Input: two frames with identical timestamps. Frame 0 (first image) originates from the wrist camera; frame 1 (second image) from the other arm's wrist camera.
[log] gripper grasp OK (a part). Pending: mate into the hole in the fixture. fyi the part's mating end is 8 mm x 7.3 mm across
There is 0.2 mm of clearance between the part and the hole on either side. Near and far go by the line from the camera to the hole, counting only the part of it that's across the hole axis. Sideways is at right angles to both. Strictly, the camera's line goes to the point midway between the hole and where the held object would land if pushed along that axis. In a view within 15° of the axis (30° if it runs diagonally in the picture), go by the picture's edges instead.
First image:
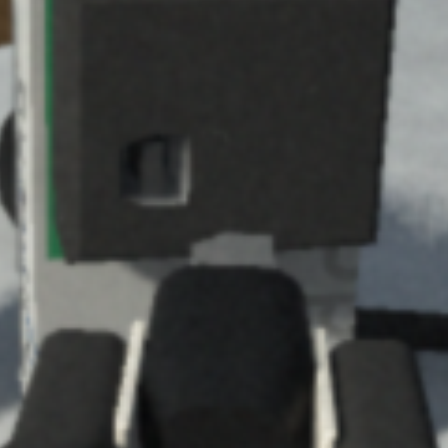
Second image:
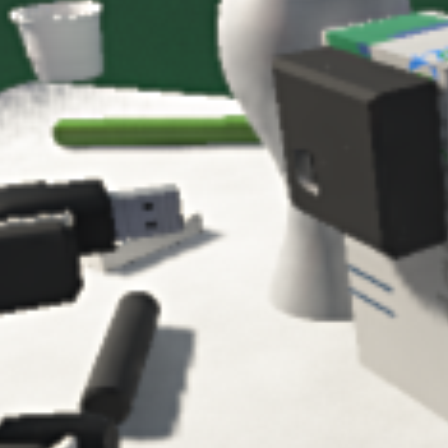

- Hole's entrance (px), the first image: [154, 170]
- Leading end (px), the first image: [231, 272]
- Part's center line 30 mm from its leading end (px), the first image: [225, 434]
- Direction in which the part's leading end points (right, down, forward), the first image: [-0.01, -0.31, 0.95]
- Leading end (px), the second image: [178, 204]
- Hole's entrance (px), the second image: [305, 169]
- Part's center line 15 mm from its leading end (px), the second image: [91, 216]
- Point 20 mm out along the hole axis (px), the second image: [213, 194]
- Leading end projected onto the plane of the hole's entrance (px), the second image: [310, 168]
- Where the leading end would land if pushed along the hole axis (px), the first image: [174, 164]

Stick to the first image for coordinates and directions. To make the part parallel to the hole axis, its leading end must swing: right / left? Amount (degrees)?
Left, 11 degrees

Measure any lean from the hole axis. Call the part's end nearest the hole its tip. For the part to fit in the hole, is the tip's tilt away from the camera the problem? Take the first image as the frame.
Yes

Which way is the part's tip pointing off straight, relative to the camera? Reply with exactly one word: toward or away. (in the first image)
away

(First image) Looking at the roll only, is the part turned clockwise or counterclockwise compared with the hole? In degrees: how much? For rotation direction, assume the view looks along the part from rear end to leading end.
0 degrees

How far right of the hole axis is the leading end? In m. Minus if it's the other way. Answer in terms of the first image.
0.0023
